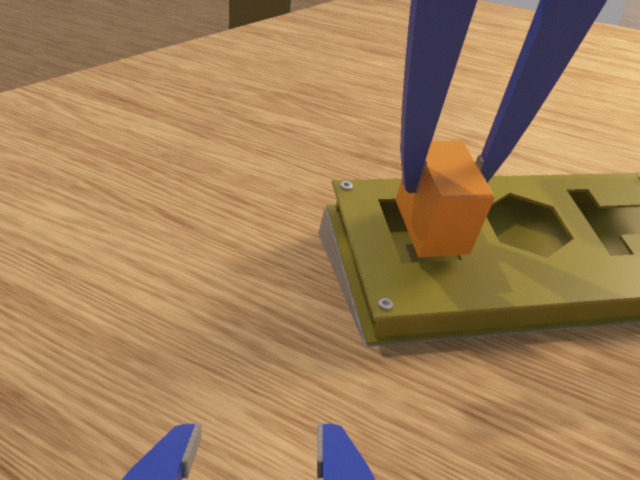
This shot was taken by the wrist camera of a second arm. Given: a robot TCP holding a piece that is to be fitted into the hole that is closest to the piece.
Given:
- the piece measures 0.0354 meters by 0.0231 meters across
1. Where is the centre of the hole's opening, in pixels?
[418, 228]
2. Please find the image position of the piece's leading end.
[431, 227]
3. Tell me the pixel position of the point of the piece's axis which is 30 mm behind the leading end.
[449, 174]
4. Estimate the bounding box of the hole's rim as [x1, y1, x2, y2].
[377, 197, 462, 263]
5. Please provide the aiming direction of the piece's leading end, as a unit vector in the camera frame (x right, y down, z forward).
[-0.13, 0.70, 0.71]
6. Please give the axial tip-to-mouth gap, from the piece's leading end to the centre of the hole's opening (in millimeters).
3.8 mm
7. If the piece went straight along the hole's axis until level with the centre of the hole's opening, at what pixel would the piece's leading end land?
[428, 233]
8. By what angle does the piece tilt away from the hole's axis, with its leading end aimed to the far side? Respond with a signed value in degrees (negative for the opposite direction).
0
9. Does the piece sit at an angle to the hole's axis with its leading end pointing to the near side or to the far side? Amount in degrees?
0°
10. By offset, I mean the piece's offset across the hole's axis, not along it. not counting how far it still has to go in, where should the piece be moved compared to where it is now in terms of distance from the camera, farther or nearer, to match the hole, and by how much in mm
farther, 1.2 mm
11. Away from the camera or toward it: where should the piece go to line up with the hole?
Away from it
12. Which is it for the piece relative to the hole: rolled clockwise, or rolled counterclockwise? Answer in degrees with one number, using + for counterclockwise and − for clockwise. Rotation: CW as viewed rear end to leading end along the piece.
0
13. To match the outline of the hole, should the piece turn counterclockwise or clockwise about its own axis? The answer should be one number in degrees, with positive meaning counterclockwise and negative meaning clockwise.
0
